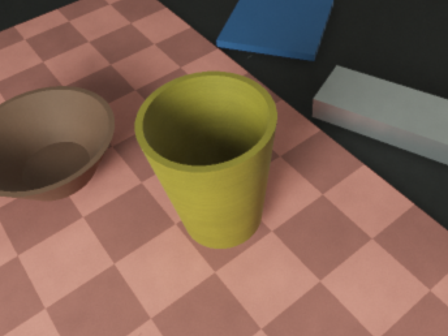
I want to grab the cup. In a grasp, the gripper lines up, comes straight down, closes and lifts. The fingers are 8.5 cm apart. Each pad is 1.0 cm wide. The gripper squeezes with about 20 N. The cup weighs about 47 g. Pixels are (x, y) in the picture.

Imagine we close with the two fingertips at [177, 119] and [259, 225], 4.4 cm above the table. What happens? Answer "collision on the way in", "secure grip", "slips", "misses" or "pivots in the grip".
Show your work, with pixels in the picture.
Way in: clear.
The fingers overlap it by 3.6 cm from their tips.
Width at the pads: 6.3 cm
Once gripped, the pads press on it head-on.
Weight: about 47 g
Center of mass: [216, 173], 0.0 cm horizontally from the middle of where it's gripped
The pads can hold that.
Answer: secure grip
